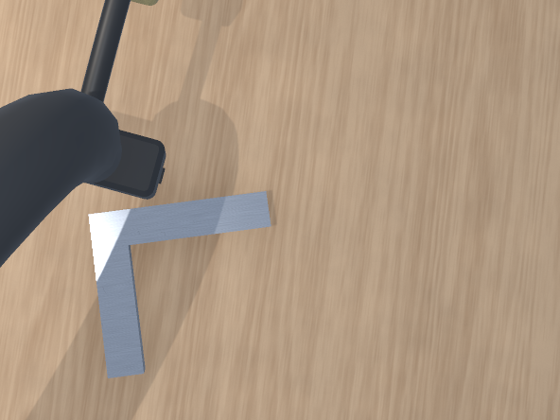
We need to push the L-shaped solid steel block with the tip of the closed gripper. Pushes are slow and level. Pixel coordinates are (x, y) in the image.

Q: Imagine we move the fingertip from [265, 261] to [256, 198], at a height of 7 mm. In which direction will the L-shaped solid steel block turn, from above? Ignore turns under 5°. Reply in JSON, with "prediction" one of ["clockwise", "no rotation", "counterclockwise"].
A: {"prediction": "counterclockwise"}
